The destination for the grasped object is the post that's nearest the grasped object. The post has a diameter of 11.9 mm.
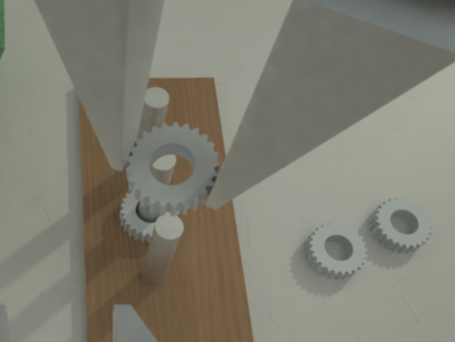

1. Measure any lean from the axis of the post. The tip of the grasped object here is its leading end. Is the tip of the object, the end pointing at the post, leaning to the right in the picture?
Yes
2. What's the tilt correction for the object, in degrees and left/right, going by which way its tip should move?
5° left
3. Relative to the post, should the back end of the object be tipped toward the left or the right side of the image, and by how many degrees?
Toward the right side, 5 degrees
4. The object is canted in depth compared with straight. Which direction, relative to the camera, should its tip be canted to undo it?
Toward the camera
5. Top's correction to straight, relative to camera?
10° away from the camera.
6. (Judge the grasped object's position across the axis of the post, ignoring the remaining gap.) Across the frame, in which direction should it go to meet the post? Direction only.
right
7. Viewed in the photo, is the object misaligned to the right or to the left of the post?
Left
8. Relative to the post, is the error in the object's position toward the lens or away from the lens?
Toward the lens
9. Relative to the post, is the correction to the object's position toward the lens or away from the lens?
Away from the lens
